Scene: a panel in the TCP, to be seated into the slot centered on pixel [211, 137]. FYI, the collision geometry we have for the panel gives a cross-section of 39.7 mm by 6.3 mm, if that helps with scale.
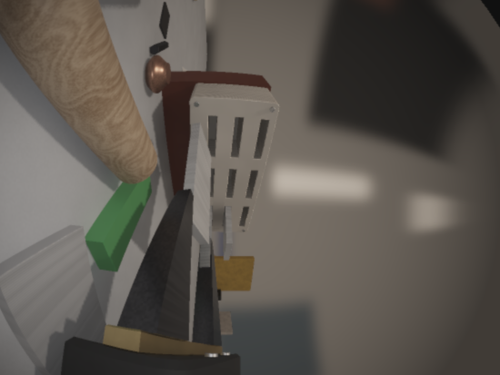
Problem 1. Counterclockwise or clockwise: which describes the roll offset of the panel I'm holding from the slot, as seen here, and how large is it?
Counterclockwise, 14°.

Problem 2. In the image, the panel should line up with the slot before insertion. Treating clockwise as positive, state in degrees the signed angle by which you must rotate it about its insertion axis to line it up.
+14°

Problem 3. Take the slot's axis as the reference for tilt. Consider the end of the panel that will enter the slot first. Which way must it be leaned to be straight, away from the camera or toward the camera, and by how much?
Away from the camera, 11°

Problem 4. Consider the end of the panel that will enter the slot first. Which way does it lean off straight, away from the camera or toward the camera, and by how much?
Toward the camera, 11°

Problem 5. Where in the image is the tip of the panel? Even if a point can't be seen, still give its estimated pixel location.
(202, 141)

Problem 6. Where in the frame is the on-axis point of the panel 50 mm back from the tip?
(198, 192)

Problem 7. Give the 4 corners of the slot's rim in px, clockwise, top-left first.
(208, 115), (217, 116), (215, 156), (207, 156)

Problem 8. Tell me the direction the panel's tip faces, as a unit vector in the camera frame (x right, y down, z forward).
[0.00, -0.86, 0.51]

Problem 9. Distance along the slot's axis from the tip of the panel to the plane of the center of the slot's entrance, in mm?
6.5 mm

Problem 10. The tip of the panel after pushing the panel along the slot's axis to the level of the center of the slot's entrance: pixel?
(202, 137)

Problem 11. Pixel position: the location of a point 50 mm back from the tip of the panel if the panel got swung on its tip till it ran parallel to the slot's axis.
(198, 182)

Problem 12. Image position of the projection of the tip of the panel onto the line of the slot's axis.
(211, 141)
